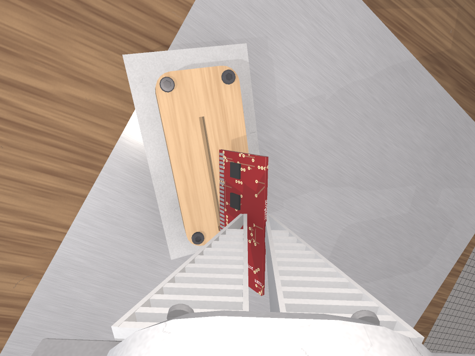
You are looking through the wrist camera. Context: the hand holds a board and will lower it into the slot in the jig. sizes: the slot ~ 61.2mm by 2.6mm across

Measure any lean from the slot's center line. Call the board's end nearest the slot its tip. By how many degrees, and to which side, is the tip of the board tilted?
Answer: 21° to the left
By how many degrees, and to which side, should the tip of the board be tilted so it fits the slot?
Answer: 21° to the right
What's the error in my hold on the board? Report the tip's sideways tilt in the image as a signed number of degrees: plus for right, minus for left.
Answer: -21°
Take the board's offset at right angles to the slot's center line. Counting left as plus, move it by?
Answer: 2.1 mm
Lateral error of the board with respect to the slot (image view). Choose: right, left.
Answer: Right
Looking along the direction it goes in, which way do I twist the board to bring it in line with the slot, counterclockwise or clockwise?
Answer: Twist it 9° counterclockwise.
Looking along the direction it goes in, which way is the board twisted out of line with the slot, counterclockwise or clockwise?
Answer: It's twisted 9° clockwise out of line.
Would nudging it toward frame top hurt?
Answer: No
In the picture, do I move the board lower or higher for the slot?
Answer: Move it higher in the picture.
